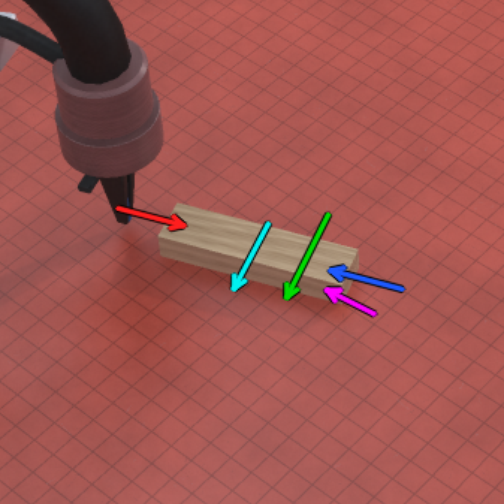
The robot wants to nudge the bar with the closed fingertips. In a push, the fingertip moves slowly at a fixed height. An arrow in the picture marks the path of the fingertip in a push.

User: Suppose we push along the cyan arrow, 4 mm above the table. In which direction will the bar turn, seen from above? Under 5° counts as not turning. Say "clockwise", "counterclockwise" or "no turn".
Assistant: counterclockwise
